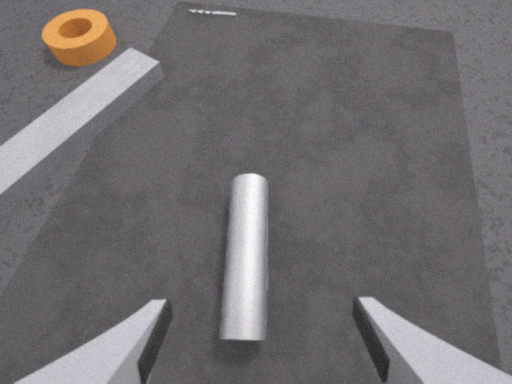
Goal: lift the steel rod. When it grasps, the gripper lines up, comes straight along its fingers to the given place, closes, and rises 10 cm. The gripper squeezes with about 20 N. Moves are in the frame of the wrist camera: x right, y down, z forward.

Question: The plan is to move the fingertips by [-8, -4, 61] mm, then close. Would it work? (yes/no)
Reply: yes

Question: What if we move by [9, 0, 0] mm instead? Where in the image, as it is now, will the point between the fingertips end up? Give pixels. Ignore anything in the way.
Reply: [285, 306]

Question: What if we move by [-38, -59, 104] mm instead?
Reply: [208, 170]

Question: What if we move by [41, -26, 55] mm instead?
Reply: [331, 222]

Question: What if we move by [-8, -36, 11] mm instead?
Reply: [242, 209]

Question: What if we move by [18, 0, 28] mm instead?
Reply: [297, 283]

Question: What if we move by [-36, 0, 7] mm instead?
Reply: [172, 300]
